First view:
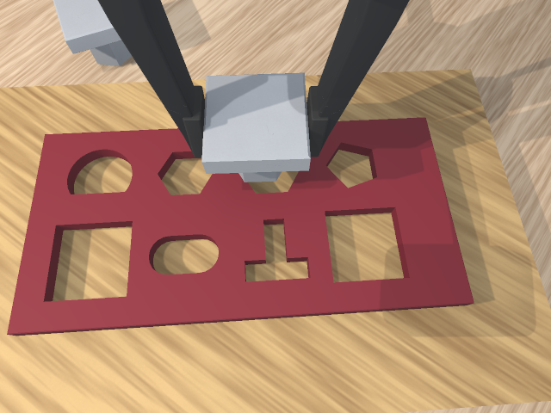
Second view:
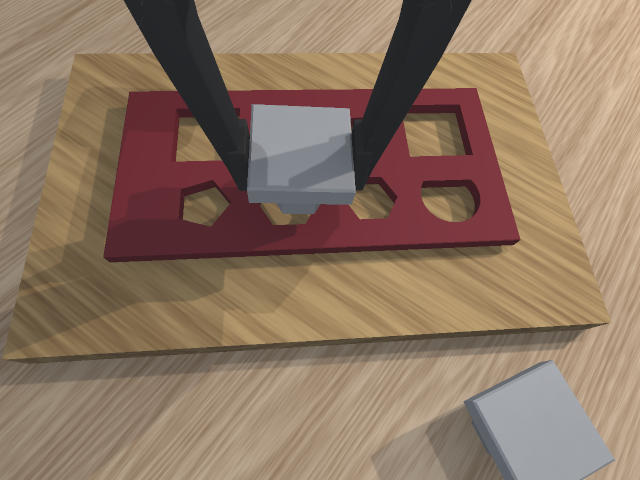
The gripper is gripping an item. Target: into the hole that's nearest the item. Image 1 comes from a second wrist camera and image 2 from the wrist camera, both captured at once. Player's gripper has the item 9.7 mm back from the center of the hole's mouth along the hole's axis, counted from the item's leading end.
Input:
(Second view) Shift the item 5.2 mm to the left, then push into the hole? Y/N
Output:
No. Turn the item 2 degrees anticlockwise, as seen from its top. Then make that move, and guide it straight in.
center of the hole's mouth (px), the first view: (270, 168)
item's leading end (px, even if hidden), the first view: (260, 159)
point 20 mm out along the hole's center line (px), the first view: (270, 148)
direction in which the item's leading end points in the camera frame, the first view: [0.01, 0.39, 0.92]
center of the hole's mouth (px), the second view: (288, 200)
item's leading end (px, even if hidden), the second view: (298, 191)
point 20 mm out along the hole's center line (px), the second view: (287, 180)
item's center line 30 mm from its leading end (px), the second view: (300, 157)
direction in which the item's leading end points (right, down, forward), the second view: [-0.09, 0.39, 0.91]
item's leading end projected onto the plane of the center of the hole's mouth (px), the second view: (298, 200)
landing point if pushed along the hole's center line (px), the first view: (260, 168)
